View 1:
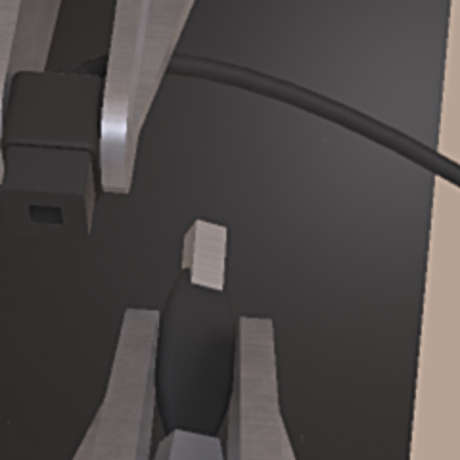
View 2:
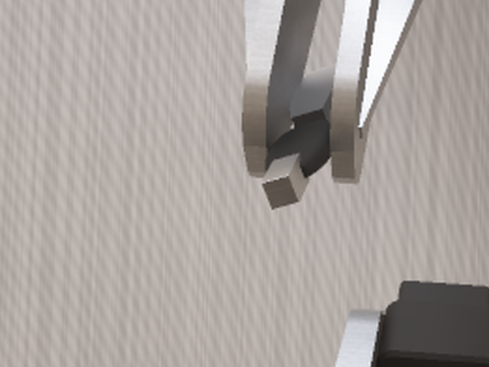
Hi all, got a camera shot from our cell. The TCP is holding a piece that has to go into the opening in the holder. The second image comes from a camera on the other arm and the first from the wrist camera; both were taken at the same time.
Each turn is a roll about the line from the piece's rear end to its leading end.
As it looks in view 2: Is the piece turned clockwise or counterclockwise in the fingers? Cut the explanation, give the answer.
Counterclockwise
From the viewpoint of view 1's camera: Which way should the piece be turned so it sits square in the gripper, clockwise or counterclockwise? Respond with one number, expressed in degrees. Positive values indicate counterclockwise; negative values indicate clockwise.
20
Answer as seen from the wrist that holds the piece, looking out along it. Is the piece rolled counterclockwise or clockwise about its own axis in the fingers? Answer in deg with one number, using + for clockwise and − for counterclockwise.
20
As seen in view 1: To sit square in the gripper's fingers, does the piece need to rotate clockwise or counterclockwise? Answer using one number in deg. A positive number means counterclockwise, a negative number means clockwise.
20
